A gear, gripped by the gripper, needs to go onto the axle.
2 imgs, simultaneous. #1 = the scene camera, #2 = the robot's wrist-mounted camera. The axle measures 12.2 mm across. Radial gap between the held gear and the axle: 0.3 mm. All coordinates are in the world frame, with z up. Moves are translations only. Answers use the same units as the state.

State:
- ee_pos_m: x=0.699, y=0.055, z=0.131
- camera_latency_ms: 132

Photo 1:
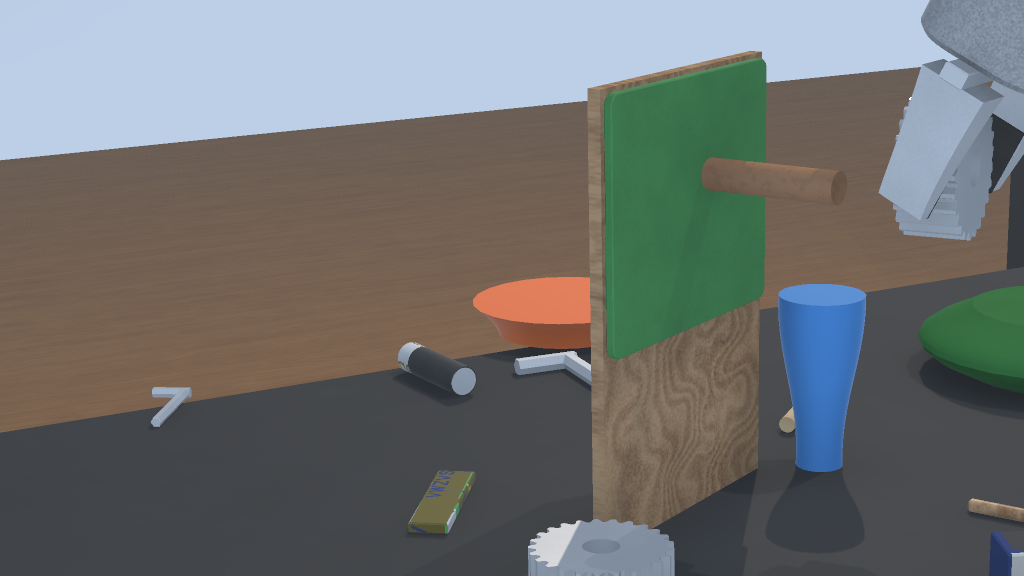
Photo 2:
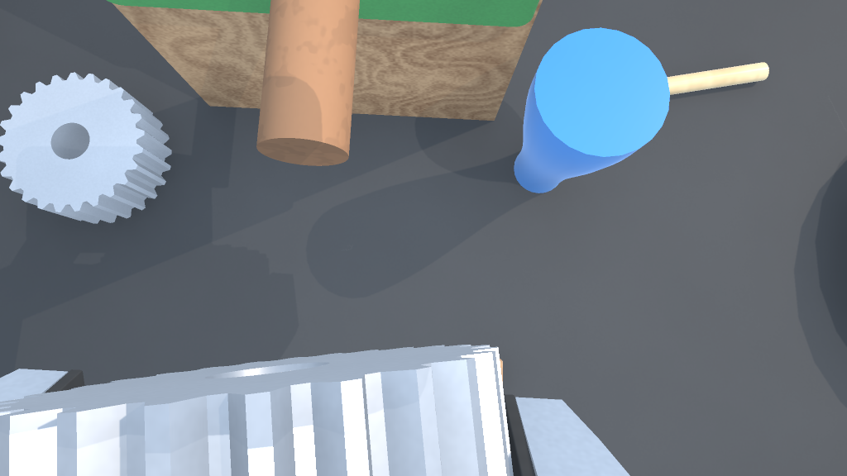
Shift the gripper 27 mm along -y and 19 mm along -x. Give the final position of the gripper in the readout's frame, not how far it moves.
x=0.680, y=0.028, z=0.131
